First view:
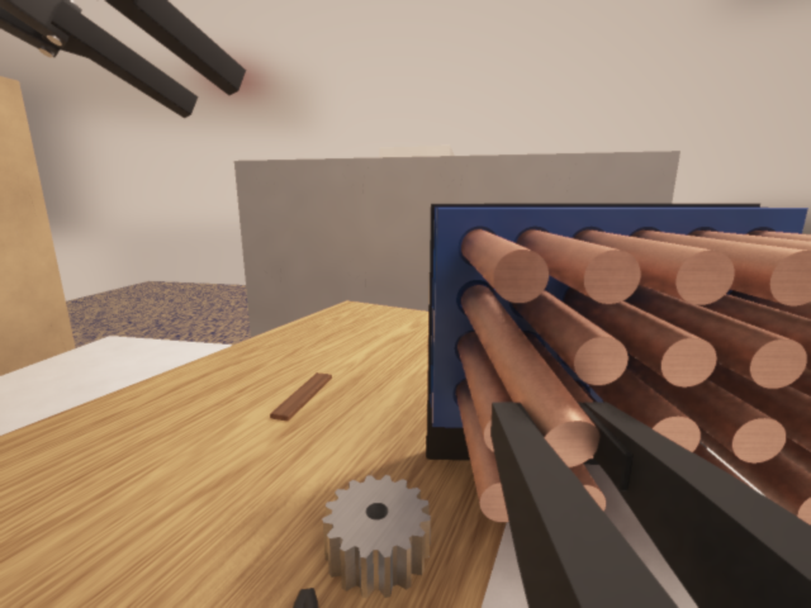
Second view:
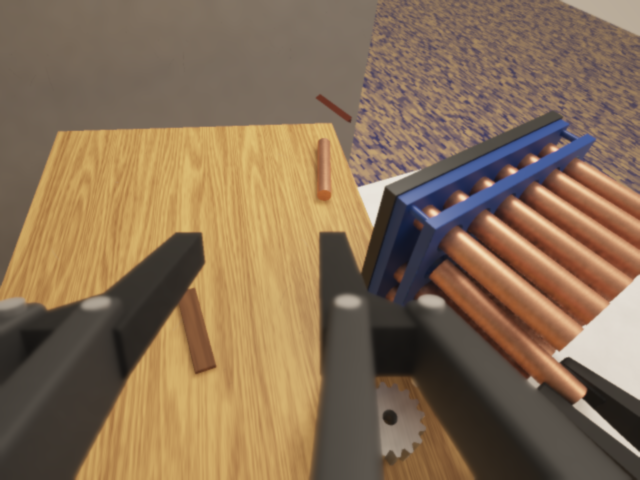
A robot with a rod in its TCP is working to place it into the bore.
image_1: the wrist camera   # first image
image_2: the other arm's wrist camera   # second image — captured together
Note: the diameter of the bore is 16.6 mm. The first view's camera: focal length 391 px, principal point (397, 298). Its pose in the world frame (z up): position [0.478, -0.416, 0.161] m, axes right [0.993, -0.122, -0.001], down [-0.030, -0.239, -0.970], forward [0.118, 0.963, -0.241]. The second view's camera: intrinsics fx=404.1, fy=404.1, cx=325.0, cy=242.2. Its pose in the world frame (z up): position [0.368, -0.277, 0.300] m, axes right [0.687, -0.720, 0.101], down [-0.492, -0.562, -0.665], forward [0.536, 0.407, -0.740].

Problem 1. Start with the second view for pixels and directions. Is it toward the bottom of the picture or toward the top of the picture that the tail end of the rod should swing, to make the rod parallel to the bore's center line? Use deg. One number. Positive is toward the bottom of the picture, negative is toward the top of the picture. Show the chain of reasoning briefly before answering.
Leading end at (438, 268)
50 mm back along its center line: (503, 329)
If it were straight, that would be at (504, 328)
The difference has a component of 1.8 px toward the bottom of the picture
At about 1.8 px/mm, that's 1.8 / 1.8 = 1.0 mm
Its tail end leans asin(1.0 / 50) = 1° that way, so its leading end points toward the top of the picture
Answer: -1
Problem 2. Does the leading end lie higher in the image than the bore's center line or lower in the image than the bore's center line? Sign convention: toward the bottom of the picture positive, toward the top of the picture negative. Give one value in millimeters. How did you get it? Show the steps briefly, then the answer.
Leading end at (438, 268), bore at (436, 266)
Gap along the axis ≈ 1.6 mm
Pushed straight in, it lands at (436, 266)
Its miss has a component of 0.1 px toward the top of the picture
Scale that way ≈ 1.64 px/mm
Offset = 0.1 / 1.64 = 0.1 mm
Answer: -0.1
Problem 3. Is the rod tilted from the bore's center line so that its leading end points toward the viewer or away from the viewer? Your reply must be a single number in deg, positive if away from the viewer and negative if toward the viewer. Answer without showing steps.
-11
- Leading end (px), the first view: (477, 300)
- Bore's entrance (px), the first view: (476, 299)
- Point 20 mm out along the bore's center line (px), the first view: (483, 310)
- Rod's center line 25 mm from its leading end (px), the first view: (491, 322)
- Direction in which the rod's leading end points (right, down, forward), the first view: [-0.06, -0.39, 0.92]
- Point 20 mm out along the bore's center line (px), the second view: (460, 289)
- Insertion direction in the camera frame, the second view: [-0.60, -0.64, 0.49]
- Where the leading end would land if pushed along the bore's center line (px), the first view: (476, 299)
